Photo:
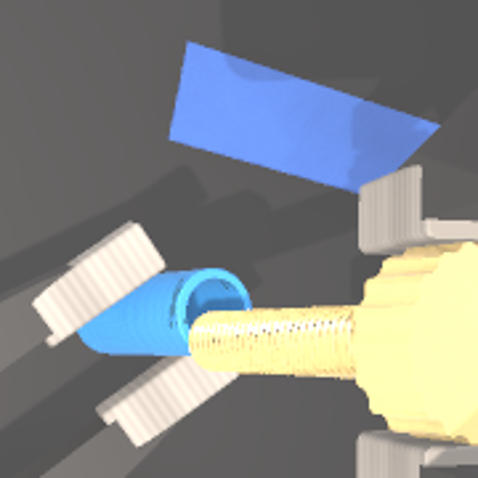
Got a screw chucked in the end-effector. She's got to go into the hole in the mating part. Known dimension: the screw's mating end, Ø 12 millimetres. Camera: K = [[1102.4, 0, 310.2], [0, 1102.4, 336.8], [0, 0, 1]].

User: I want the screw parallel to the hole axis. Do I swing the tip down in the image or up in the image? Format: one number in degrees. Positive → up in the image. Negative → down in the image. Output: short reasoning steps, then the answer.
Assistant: Tip at (213, 341)
50 mm back along its center line: (379, 342)
If it were straight, that would be at (379, 342)
The difference has a component of 0.0 px up in the image
At about 6.35 px/mm, that's 0.0 / 6.35 = 0.0 mm
Its tail end leans asin(0.0 / 50) = 0° that way
Answer: 0

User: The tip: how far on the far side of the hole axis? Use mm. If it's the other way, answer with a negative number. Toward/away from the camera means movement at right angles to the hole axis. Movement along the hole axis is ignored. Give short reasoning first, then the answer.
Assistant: Tip at (213, 341), hole at (216, 312)
Gap along the axis ≈ 0.2 mm
Pushed straight in, it lands at (213, 341)
Its miss has a component of 3.5 px toward the camera
Scale that way ≈ 4.41 px/mm
Offset = 3.5 / 4.41 = 0.8 mm
Answer: -0.8

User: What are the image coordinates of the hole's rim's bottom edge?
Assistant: (216, 347)

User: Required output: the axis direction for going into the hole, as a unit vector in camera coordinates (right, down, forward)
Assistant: [-0.59, 0.00, 0.80]

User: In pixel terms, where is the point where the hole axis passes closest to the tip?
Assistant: (216, 312)
